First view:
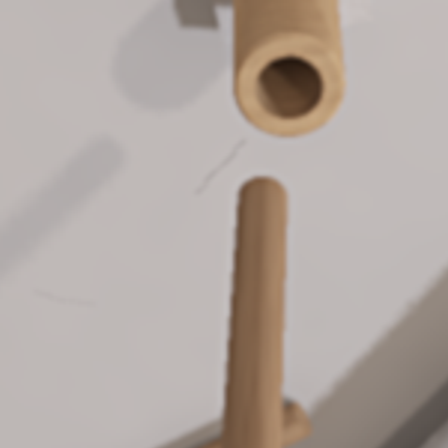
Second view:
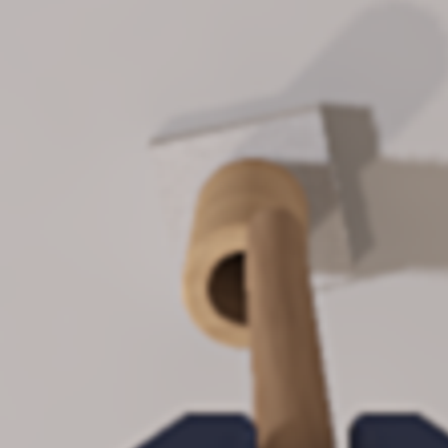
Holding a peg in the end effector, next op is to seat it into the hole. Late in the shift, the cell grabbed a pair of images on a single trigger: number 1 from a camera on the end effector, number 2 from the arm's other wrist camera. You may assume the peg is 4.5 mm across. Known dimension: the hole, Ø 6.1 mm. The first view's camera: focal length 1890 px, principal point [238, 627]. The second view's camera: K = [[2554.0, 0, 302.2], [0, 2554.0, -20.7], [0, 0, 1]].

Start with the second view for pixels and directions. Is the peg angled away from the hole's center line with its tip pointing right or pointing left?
Left
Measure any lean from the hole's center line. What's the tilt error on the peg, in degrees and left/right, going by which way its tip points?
2° left
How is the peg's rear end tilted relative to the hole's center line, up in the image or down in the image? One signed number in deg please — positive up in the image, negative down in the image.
0
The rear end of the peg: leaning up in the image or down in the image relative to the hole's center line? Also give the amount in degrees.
0°
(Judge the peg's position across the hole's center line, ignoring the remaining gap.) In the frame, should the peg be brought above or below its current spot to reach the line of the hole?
Below
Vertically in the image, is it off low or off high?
High
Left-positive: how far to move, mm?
2 mm
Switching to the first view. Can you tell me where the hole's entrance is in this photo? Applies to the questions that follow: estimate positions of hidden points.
[289, 88]
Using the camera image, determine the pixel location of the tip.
[262, 198]
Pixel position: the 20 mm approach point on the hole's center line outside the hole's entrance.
[294, 205]
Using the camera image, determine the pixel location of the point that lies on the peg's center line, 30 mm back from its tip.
[252, 404]
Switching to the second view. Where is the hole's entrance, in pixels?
[245, 287]
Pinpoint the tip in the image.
[274, 236]
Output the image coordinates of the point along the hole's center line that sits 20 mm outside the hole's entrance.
[238, 359]
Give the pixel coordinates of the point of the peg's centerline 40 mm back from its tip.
[290, 392]
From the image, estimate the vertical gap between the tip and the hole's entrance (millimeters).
8 mm
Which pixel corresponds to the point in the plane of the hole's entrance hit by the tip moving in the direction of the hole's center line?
[275, 211]
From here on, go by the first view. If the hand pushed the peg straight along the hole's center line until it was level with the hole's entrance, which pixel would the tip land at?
[261, 150]
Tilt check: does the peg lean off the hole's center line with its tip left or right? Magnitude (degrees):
Right, 2°
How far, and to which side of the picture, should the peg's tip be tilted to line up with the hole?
2° to the left
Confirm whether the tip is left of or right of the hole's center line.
Left
